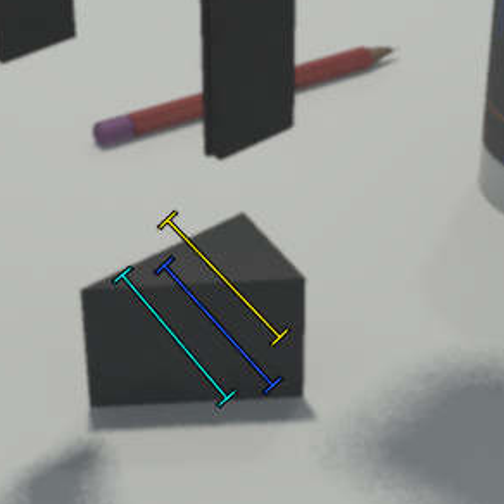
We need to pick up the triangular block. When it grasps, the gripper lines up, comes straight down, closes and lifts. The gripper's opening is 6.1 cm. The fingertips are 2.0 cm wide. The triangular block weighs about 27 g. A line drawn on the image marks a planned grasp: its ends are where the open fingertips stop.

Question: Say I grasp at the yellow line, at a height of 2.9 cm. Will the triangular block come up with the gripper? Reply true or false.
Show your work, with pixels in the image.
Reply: Open fingertips: [167, 220] and [279, 337]
Way in: clear.
The fingers overlap it by 0.5 cm from their tips.
Width at the pads: 3.1 cm
Once gripped, the pads press on it about 20° from head-on.
Weight: about 27 g
Center of mass: [212, 318], 0.3 cm horizontally from the middle of where it's gripped
The pads can hold that.
Answer: true
